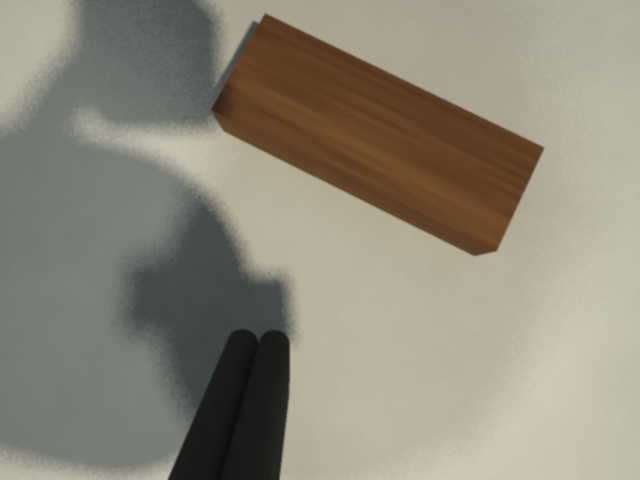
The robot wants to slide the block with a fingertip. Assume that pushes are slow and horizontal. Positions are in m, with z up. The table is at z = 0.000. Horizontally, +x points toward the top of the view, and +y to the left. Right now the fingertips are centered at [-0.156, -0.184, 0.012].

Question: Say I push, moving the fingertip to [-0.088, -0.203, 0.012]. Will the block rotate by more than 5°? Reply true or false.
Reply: true
